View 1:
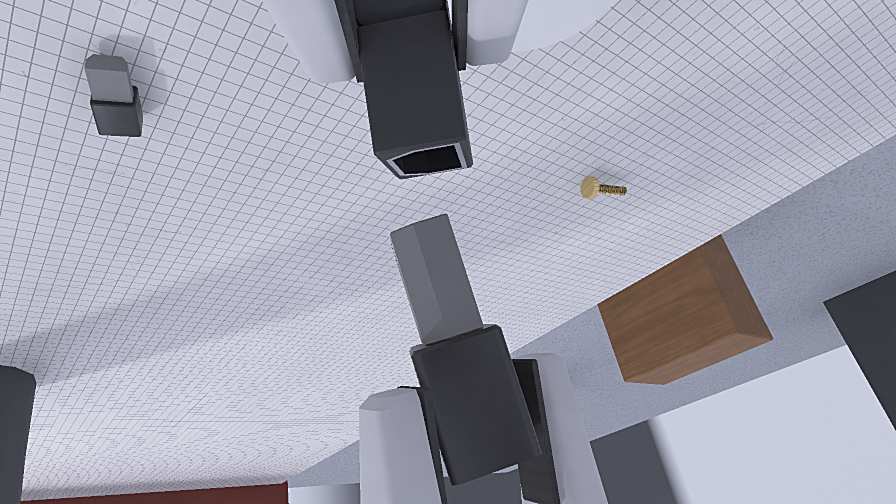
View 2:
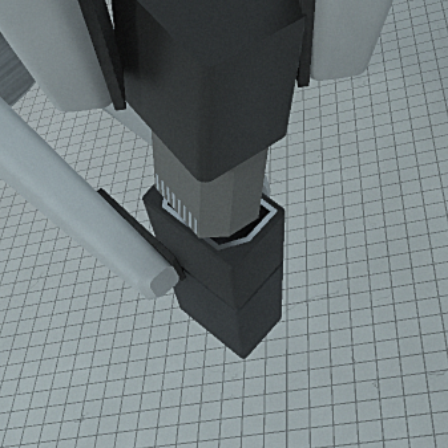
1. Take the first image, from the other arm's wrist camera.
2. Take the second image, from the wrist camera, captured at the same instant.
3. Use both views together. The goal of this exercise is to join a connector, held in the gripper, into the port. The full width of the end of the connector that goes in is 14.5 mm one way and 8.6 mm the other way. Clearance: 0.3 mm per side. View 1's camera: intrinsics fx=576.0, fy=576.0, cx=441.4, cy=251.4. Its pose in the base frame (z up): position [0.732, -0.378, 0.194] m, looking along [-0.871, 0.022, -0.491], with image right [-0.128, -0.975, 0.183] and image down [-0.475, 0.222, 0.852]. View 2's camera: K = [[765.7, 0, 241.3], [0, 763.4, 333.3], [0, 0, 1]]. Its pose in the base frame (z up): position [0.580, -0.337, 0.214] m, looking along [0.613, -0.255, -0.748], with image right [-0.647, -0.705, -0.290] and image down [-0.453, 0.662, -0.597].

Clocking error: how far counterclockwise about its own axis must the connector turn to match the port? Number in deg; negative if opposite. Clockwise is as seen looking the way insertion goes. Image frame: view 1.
+11

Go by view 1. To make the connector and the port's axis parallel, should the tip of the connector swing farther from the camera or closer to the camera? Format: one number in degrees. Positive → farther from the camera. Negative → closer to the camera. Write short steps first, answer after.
If it were straight, the connector would be seen about 83° from end-on
It's seen about 82° from end-on
Its back end leans 83 - 82 = 1° closer to the camera, so its tip points farther from the camera
Answer: -1

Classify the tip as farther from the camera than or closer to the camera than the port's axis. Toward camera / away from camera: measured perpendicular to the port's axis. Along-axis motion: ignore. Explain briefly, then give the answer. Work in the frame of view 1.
View 1: tip at (416, 229), port at (428, 162)
View 2: tip at (201, 198), port at (213, 203)
Let g be the gap along the axis, d the offset away from view 1's camera, and s the offset to the right in view 1
s ≈ -3.3 mm
In view 1 it looks 9.8 mm out along the axis: 0.97 g + 0.23 d = 9.8
In view 2 it looks 1.0 mm out along the axis: 0.46 g - 0.74 d + 0.49 s = 1.0
Solving: g = 9.5 mm, d = 2.4 mm
Answer: Farther

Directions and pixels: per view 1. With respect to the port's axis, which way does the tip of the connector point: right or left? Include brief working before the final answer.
Tip at (416, 229)
30 mm back along its center line: (477, 420)
If it were straight, that would be at (446, 426)
The difference has a component of 31.7 px right
At about 6.71 px/mm, that's 31.7 / 6.71 = 4.7 mm
Its back end leans asin(4.7 / 30) = 9° that way, so its tip points left
Answer: Left

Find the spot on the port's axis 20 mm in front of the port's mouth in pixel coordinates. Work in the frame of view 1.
(448, 293)

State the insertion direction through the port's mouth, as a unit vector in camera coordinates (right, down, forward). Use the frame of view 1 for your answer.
[-0.15, -0.99, 0.07]

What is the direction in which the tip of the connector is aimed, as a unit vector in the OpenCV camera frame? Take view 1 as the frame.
[-0.30, -0.95, 0.10]

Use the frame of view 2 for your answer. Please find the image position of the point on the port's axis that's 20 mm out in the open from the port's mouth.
(201, 131)

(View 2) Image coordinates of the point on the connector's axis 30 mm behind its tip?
(205, 30)

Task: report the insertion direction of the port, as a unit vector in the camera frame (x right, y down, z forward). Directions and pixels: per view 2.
[0.04, 0.30, 0.95]

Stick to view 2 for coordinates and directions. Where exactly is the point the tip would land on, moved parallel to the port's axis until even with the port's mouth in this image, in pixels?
(207, 227)

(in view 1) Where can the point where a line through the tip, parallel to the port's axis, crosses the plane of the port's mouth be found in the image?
(407, 168)
